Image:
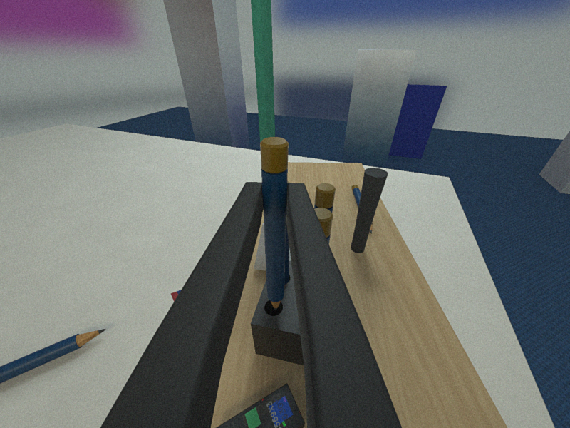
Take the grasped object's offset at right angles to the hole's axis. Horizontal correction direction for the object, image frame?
left
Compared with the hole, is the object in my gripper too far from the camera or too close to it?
It's too close to the camera.
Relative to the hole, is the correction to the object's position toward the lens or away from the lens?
Away from the lens
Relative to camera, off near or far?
Near
